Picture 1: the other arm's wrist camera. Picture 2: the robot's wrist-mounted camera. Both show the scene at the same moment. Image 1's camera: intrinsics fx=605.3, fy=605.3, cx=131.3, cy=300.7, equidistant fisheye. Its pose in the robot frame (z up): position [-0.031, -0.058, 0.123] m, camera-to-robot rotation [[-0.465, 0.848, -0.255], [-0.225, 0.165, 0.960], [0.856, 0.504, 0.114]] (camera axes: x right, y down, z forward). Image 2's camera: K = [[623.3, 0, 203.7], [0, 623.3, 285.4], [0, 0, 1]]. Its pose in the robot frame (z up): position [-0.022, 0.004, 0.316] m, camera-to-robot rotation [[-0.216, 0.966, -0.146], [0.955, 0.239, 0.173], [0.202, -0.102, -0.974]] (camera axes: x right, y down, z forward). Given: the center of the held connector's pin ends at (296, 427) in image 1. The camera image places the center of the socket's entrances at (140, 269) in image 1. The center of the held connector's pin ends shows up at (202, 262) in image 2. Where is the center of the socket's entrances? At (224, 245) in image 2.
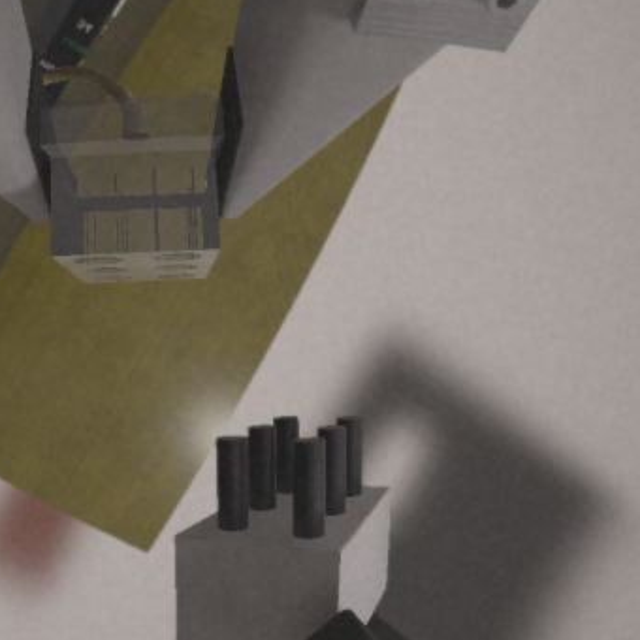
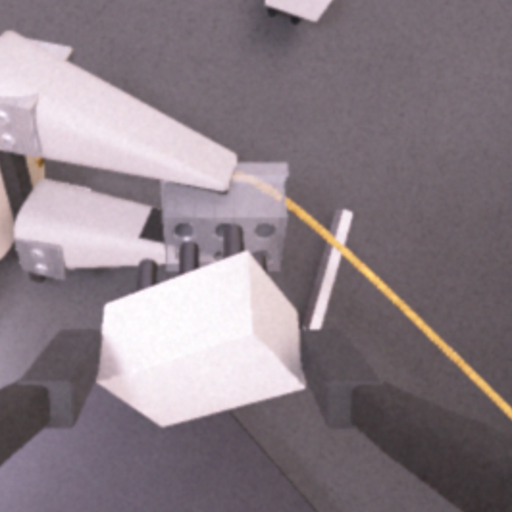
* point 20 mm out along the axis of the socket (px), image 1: (145, 385)
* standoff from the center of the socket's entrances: 27 mm

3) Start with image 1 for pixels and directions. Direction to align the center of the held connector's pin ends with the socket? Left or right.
left

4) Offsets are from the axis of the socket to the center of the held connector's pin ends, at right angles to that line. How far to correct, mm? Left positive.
25 mm
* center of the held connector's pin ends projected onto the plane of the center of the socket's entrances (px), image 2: (202, 186)
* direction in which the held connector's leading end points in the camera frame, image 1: [-0.03, -1.00, 0.08]
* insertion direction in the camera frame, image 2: [0.00, -0.79, 0.62]
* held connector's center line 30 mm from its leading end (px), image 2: (201, 367)

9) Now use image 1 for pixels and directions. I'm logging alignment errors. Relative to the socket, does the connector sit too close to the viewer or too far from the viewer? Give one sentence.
It sits too close to the viewer.

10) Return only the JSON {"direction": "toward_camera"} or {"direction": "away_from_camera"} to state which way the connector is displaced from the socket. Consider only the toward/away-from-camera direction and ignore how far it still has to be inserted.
{"direction": "toward_camera"}

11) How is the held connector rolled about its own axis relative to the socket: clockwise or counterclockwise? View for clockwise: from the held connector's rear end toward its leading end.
counterclockwise
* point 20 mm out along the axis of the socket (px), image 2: (225, 297)

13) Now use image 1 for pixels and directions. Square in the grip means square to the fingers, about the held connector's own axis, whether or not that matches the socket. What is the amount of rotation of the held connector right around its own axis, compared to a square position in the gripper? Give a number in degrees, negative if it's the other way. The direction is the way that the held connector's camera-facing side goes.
-31
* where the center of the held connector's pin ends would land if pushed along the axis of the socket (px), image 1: (289, 258)
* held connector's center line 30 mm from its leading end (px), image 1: (294, 598)

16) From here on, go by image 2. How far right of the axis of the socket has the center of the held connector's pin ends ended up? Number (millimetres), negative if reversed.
-6

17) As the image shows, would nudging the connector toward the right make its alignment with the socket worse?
No
